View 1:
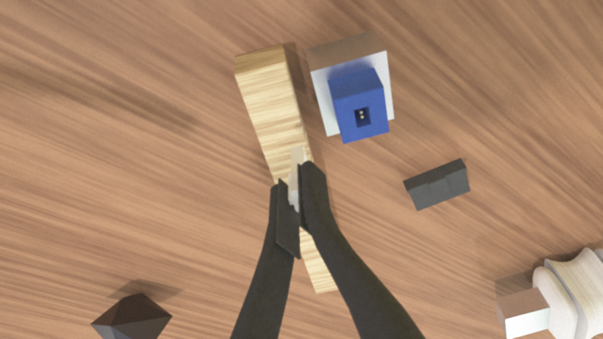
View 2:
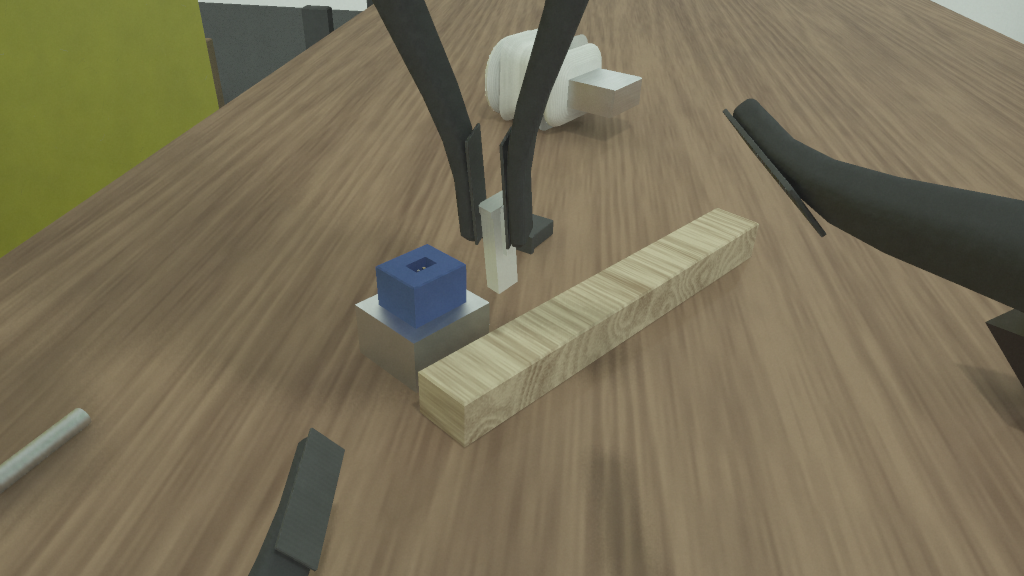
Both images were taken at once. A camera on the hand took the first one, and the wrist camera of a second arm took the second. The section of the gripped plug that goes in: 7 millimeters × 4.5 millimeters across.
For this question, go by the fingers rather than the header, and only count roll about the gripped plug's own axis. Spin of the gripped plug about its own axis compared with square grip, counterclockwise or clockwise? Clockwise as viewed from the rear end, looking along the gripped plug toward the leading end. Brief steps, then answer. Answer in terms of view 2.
Across its leading end, its midline runs from [493, 291] to [511, 278]
Square in the fingers, that would run from [498, 293] to [506, 276]
So it's rolled about 29° clockwise
So: clockwise
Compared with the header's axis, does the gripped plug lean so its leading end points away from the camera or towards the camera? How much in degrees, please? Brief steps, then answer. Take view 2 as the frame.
Leading end at [502, 284]
20 mm back along its center line: [498, 224]
If it were straight, that would be at [504, 218]
The difference has a component of 5.1 px towards the camera
At about 1.82 px/mm, that's 5.1 / 1.82 = 2.8 mm
Its rear end leans asin(2.8 / 20) = 8° that way, so its leading end points away from the camera
So: away, 8 degrees
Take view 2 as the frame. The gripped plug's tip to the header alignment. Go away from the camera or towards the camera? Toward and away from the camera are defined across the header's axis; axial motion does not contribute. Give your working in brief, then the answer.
View 2: leading end at [502, 284], header at [421, 264]
View 1: leading end at [299, 154], header at [362, 117]
Let g be the gap along the axis, d the offset away from view 2's camera, and s the offset to the right in view 2
s ≈ 22.4 mm
In view 2 it looks -6.4 mm out along the axis: 0.86 g + 0.5 d - 0.03 s = -6.4
In view 1 it looks -25.3 mm across the axis (right is positive): 0.62 d - 0.78 s = -25.3
Solving: g = 0.7 mm, d = -12.6 mm
So: away
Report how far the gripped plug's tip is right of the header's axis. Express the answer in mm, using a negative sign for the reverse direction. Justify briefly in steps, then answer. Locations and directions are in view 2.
Leading end at [502, 284], header at [421, 264]
Gap along the axis ≈ 0.8 mm
Pushed straight in, it lands at [502, 287]
Its miss has a component of 81.3 px right
Scale that way ≈ 3.63 px/mm
Offset = 81.3 / 3.63 = 22.4 mm
So: 22.4
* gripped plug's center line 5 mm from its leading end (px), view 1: [299, 161]
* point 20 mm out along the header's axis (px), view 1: [377, 154]
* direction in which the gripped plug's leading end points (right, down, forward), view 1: [-0.03, -0.55, 0.84]
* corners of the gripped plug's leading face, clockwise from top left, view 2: [487, 287], [506, 275], [517, 282], [499, 295]
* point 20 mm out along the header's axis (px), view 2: [418, 199]
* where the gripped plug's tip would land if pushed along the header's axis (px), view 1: [299, 153]
